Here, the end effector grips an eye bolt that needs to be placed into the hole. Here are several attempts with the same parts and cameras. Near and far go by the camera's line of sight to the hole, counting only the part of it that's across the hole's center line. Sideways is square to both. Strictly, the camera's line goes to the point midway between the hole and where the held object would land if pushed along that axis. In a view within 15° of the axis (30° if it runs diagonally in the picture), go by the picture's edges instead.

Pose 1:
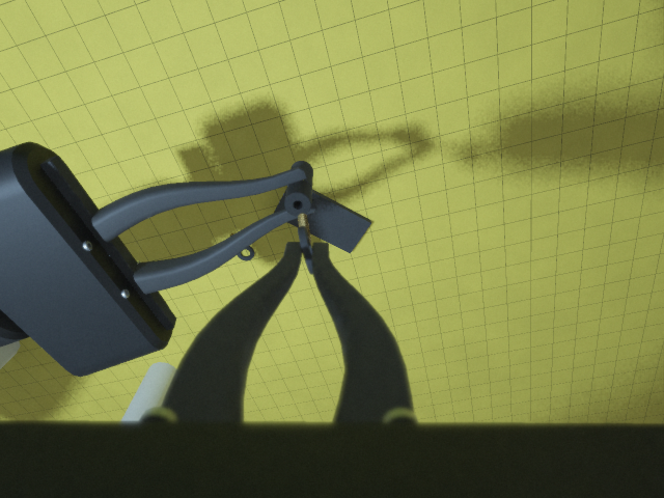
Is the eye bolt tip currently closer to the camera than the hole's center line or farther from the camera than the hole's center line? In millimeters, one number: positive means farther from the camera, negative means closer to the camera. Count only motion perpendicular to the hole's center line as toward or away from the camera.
-1.3
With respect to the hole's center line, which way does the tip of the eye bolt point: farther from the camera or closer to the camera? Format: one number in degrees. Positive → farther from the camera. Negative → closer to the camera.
1
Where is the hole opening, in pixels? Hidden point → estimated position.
(297, 205)
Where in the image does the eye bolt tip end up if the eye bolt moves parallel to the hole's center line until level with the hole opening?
(303, 203)

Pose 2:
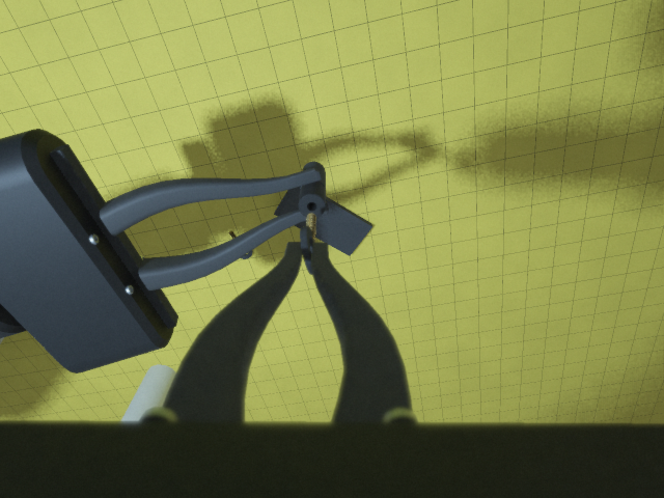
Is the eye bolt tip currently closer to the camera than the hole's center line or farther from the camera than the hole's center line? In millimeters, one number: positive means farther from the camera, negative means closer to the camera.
0.0
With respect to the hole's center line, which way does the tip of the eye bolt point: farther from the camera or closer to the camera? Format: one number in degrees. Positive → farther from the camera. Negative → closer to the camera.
0
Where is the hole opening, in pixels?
(312, 206)
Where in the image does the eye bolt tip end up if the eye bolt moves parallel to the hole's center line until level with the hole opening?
(312, 206)

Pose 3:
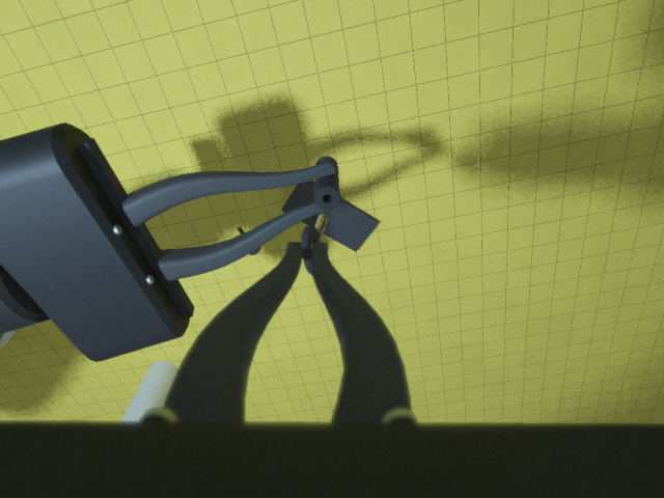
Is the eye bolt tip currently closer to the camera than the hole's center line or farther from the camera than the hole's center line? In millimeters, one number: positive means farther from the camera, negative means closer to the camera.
0.7
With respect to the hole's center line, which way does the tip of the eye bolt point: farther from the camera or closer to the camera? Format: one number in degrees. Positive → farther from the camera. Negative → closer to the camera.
1
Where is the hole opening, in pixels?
(327, 198)
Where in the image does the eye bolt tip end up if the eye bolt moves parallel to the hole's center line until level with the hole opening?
(323, 200)

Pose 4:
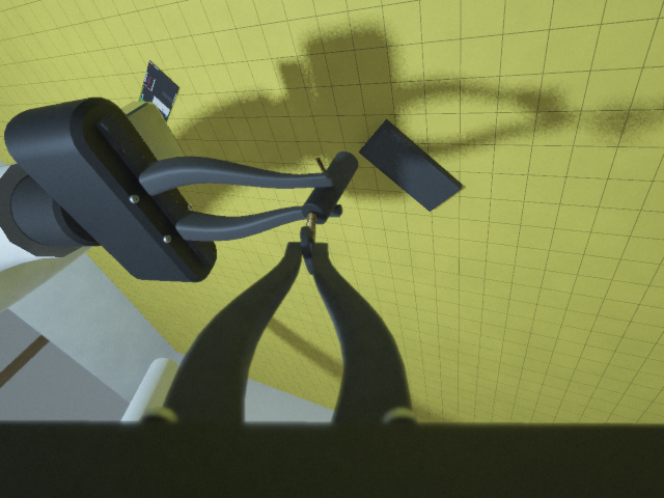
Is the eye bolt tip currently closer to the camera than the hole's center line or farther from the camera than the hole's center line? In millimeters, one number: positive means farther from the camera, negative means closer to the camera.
-1.0
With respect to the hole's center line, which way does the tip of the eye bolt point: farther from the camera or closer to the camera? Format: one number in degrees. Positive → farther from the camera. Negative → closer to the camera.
27
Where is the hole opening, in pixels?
(313, 215)
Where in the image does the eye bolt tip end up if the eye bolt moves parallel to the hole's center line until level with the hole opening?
(313, 213)

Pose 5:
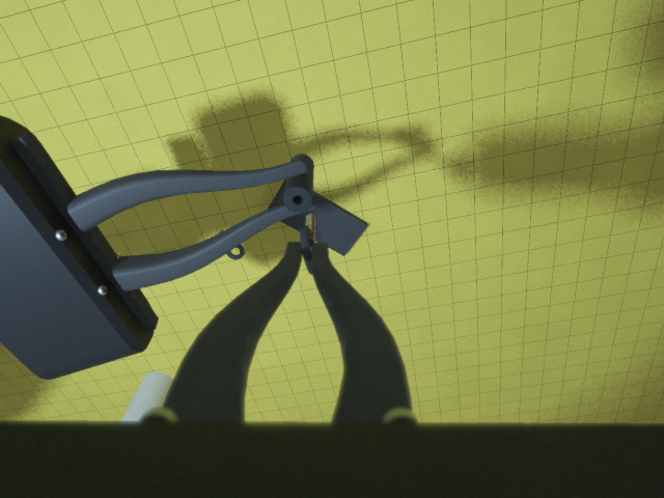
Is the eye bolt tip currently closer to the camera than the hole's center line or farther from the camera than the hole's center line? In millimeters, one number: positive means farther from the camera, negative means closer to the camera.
8.7
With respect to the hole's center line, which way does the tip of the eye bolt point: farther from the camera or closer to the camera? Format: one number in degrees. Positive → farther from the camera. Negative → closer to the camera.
1
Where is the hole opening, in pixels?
(297, 200)
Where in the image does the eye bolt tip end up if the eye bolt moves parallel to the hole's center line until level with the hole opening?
(310, 216)

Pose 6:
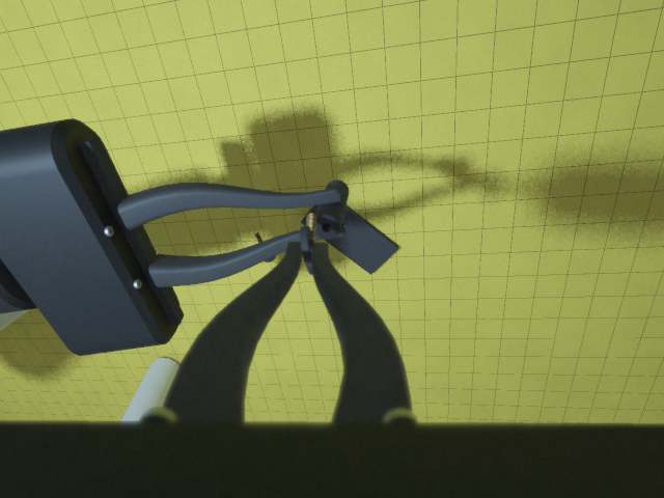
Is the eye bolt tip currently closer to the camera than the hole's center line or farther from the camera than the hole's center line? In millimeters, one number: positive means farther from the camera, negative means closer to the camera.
-3.5
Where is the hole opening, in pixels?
(326, 227)
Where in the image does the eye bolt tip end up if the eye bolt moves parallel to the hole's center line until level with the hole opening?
(311, 216)

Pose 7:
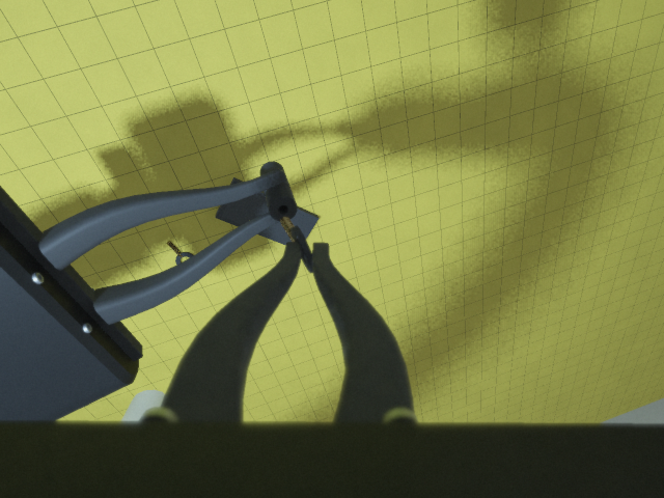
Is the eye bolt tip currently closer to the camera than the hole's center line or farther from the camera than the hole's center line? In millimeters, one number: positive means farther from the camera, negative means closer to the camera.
3.4
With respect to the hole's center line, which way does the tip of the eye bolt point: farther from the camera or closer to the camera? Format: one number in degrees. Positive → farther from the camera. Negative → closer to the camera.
3
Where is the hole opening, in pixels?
(283, 209)
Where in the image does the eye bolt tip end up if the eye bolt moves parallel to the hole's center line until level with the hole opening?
(283, 215)

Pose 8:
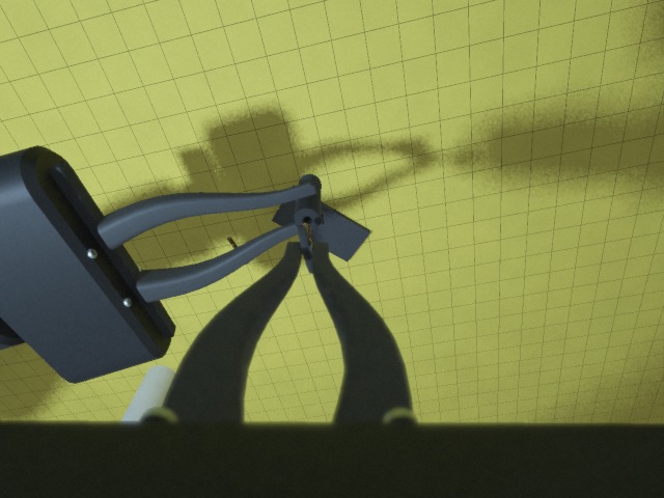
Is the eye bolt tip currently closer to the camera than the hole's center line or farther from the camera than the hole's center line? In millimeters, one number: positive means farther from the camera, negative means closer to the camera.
-1.8
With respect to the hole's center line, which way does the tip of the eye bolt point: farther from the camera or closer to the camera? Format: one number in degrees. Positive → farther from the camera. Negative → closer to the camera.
13
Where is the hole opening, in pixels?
(307, 220)
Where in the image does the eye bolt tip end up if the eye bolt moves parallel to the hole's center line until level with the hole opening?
(306, 217)
